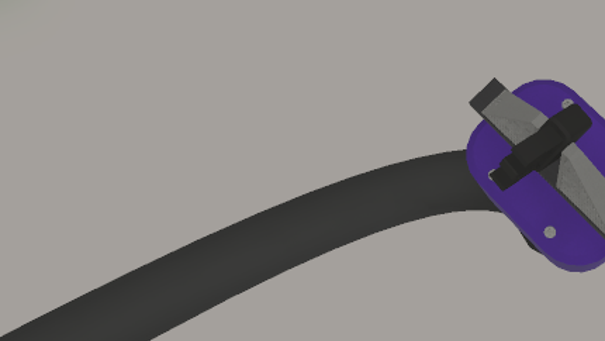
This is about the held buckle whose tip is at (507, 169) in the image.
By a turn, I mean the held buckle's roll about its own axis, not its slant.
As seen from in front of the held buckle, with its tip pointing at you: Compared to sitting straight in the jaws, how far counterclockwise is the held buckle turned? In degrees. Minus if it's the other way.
-7
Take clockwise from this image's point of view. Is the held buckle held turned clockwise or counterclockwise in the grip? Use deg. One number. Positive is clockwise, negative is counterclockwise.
7
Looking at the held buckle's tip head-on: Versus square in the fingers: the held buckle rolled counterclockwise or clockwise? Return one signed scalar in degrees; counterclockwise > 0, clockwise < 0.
-7
